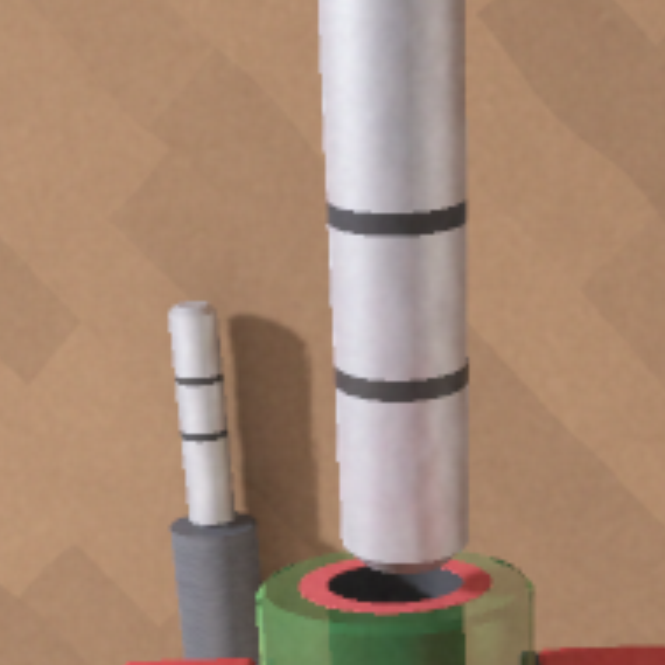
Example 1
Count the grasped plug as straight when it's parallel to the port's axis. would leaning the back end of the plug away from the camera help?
yes
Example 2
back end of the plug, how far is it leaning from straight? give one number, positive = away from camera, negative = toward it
-7°
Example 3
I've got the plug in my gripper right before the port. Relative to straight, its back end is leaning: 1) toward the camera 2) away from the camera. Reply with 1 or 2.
1
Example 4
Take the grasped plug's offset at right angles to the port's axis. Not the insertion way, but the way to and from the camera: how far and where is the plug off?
1 mm too close to the camera
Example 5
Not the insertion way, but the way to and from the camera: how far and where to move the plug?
1 mm farther from the camera
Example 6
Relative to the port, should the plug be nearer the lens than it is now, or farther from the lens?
Farther
